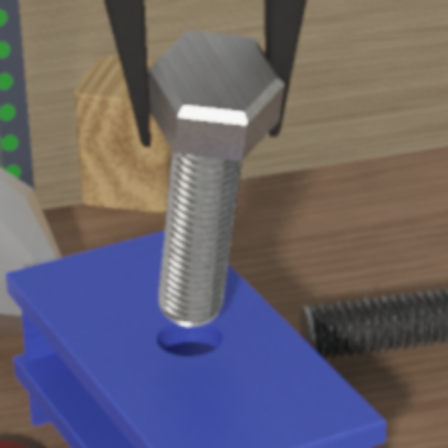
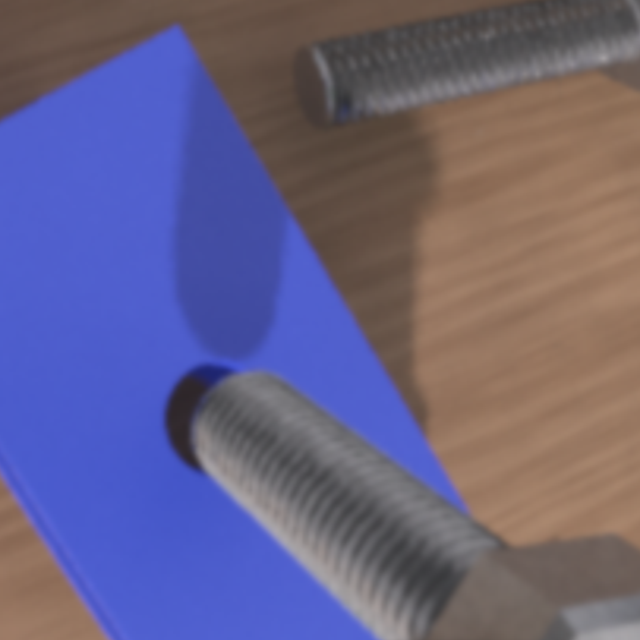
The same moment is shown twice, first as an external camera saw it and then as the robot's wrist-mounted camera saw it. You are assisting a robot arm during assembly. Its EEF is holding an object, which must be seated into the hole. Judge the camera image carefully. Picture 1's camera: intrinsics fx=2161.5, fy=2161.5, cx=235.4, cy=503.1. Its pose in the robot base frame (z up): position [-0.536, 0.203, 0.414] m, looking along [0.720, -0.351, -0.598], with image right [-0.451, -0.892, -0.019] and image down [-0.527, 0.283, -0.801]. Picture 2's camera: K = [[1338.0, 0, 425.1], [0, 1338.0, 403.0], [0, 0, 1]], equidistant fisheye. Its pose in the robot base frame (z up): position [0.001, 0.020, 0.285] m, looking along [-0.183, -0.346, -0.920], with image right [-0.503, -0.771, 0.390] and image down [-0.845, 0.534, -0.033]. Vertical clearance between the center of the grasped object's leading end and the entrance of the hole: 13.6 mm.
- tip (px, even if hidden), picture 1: [190, 302]
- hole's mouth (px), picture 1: [189, 338]
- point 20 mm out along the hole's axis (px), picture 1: [187, 282]
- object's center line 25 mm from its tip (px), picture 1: [196, 250]
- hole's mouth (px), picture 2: [221, 419]
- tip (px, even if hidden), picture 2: [245, 425]
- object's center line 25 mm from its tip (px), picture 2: [310, 480]
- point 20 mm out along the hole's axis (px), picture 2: [251, 416]
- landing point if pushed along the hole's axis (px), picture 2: [225, 426]
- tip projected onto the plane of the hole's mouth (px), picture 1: [191, 340]

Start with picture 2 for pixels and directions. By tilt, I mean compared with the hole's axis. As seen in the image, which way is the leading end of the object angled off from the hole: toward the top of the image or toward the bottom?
top

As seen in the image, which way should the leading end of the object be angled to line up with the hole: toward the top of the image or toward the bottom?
bottom

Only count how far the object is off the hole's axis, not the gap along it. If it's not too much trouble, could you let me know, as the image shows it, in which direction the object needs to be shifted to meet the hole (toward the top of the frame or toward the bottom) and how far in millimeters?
Toward the top of the frame, 1 mm

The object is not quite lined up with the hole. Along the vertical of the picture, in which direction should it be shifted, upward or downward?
Upward

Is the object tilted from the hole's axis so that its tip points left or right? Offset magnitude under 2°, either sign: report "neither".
left

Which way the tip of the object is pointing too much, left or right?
It points too much to the left.

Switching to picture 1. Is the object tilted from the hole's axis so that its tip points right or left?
left

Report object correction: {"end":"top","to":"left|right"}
{"end":"top","to":"left"}

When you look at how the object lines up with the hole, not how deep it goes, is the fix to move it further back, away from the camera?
Yes

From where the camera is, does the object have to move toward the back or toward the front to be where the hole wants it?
back
